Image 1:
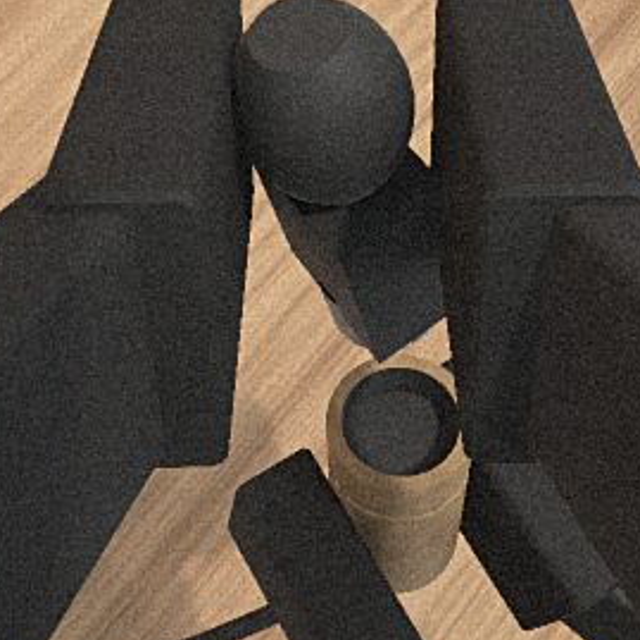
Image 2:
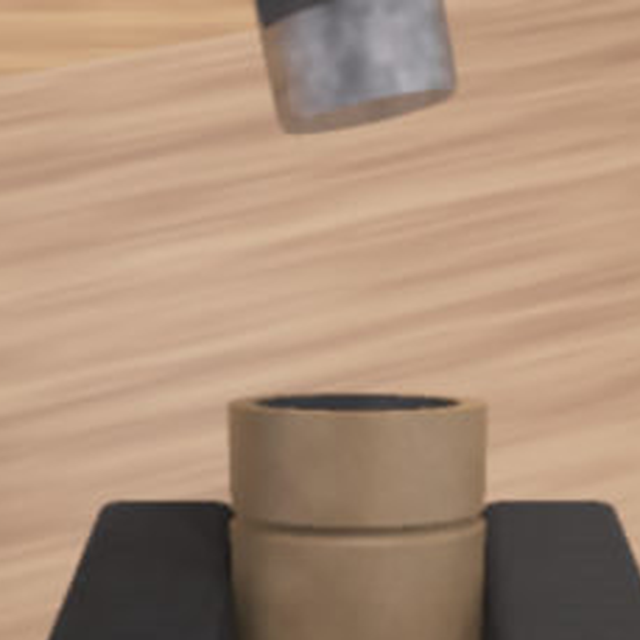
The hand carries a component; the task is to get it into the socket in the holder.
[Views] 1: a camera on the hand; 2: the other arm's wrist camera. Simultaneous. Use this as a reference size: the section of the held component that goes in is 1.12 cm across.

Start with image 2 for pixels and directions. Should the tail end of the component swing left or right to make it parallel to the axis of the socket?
Right

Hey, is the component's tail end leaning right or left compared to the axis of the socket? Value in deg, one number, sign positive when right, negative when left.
-12

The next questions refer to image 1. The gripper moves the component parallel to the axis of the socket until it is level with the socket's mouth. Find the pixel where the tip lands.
x=384, y=387

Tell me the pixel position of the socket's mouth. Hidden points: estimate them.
x=400, y=419

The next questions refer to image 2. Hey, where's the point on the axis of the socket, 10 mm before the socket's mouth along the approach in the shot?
x=357, y=231

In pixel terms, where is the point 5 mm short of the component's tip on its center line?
x=352, y=24

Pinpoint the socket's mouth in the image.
x=357, y=402

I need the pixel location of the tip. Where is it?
x=369, y=112

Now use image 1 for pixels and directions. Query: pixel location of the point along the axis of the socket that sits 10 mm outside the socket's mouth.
x=403, y=372

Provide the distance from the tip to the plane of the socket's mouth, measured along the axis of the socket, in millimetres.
17 mm

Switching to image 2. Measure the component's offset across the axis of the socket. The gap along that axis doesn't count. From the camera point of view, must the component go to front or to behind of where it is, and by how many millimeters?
To front, 4 mm

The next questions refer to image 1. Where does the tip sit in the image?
x=387, y=300

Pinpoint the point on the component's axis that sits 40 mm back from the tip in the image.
x=299, y=33

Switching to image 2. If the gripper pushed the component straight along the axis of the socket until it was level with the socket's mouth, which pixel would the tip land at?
x=368, y=396

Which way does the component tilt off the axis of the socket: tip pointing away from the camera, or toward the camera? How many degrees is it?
0°

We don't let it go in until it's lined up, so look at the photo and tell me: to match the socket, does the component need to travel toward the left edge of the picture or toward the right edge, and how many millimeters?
Toward the left edge, 1 mm
